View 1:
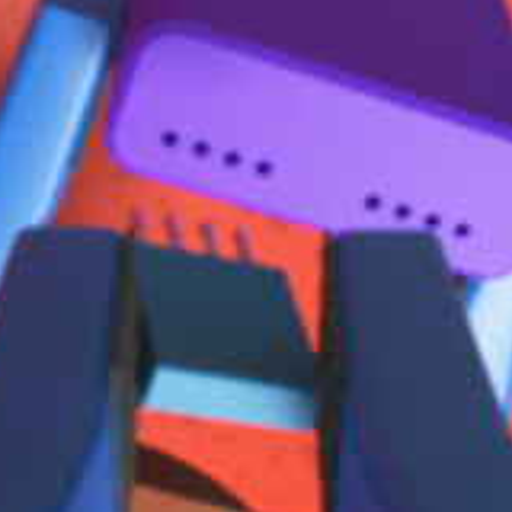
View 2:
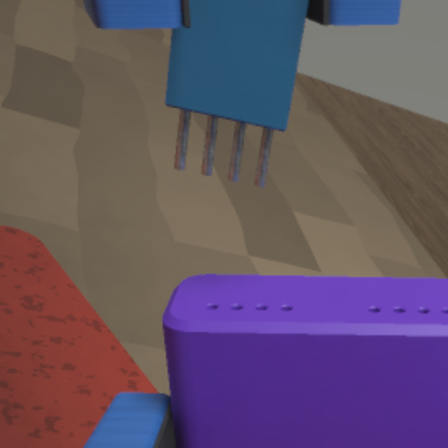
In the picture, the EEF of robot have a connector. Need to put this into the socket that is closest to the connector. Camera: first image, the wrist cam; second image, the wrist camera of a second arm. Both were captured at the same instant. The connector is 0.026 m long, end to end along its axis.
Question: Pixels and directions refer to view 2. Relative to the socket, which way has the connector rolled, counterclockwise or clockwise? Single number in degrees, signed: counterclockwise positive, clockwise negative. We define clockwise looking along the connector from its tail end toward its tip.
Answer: 0
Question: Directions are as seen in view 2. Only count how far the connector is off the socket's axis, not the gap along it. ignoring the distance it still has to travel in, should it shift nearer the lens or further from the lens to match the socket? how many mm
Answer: nearer the lens, 1.5 mm
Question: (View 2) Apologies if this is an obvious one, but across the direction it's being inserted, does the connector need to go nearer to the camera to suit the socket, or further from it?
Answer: nearer
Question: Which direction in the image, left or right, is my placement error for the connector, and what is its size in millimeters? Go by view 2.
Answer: Left, 3.0 mm
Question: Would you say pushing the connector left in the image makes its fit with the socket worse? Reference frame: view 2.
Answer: Yes
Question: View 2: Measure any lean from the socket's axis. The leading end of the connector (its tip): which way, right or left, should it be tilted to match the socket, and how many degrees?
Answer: Right, 11°
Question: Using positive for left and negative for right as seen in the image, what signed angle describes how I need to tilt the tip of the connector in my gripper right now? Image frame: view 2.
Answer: -11°
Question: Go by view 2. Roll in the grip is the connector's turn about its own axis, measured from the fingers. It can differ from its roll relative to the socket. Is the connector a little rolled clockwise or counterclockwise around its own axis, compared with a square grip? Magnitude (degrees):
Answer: Clockwise, 19°
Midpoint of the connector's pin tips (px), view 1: (186, 223)
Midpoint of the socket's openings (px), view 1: (216, 154)
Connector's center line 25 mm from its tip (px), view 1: (233, 391)
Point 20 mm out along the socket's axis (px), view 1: (214, 252)
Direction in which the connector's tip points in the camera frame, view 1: [-0.18, -0.55, 0.81]
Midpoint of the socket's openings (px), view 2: (248, 307)
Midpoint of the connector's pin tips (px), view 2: (219, 177)
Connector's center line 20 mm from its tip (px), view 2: (241, 12)
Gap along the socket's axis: 18.1 mm
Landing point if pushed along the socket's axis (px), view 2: (227, 303)
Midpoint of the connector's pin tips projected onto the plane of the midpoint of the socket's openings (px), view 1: (191, 136)
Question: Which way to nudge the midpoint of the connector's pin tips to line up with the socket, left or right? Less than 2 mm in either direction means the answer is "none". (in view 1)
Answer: Right
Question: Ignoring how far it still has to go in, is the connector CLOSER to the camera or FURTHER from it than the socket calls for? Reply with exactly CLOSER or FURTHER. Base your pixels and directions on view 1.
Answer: CLOSER
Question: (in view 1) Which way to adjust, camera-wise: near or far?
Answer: Far.
